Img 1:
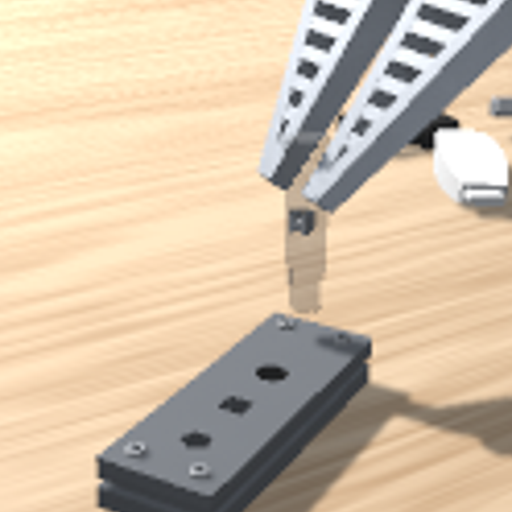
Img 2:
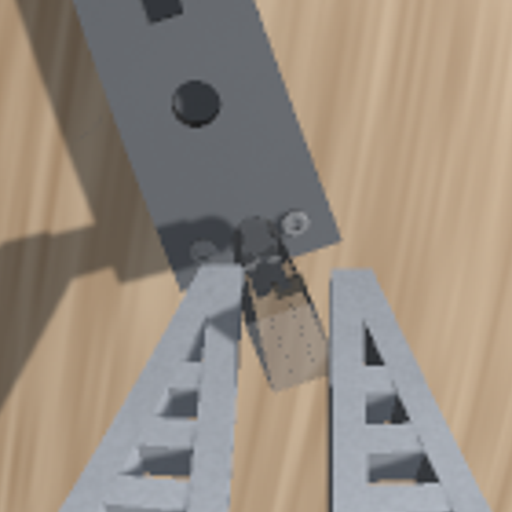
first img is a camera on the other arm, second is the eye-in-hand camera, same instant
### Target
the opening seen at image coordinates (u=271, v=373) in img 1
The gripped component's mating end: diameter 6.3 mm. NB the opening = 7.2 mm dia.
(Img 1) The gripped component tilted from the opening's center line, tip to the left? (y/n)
no
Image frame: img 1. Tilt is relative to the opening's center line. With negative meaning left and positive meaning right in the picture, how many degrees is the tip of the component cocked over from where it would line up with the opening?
3°
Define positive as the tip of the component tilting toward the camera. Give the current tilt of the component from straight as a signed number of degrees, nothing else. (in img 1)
3
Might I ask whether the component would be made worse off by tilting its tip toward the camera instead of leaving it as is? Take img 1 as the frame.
Yes
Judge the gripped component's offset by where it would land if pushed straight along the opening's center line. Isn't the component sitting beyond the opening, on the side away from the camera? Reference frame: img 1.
Yes
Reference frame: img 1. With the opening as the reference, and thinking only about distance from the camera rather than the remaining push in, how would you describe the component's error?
Further from the camera than the target
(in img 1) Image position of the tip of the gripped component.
(305, 308)
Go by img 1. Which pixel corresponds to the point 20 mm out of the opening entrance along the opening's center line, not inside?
(276, 289)
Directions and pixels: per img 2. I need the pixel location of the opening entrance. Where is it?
(195, 104)
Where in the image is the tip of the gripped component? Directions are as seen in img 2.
(255, 236)
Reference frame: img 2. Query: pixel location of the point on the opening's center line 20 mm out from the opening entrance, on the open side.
(189, 132)
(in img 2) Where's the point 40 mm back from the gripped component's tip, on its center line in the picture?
(292, 348)
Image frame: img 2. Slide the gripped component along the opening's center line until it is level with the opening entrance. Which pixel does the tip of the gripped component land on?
(255, 222)
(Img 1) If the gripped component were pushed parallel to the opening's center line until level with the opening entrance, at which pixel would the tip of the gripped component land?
(303, 335)
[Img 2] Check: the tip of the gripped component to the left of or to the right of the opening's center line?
right
